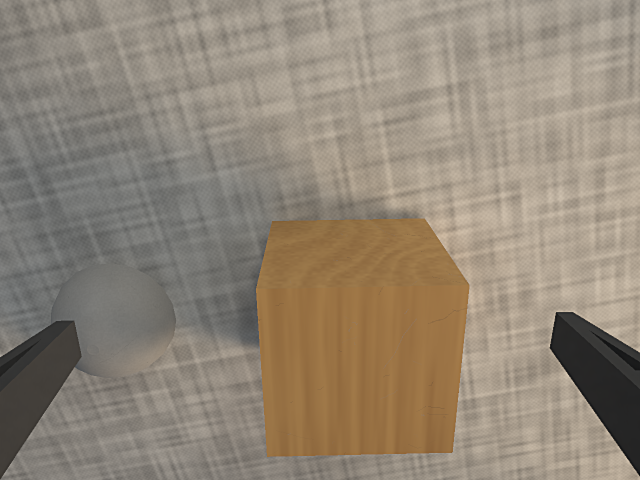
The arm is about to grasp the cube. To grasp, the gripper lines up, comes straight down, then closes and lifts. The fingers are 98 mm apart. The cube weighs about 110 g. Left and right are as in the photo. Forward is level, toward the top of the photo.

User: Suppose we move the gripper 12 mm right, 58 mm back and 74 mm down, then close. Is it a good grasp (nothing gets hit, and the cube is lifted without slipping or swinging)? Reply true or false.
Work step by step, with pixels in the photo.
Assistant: Open fingertips: (218, 366) and (471, 361)
Their height above the table: 15 mm
Way in: clear.
The fingers overlap it by 43 mm from their tips.
Width at the pads: 57 mm
Once gripped, the pads press on it head-on.
Weight: about 110 g
Center of mass: (353, 325), 27 mm horizontally from the middle of where it's gripped
The pads can hold that.
Answer: true

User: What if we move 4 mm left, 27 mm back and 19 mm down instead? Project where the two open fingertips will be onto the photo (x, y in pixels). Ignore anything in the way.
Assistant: (112, 390) and (487, 383)

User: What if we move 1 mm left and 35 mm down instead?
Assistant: (130, 268) and (490, 263)

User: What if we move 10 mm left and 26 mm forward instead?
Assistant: (0, 219) and (522, 212)
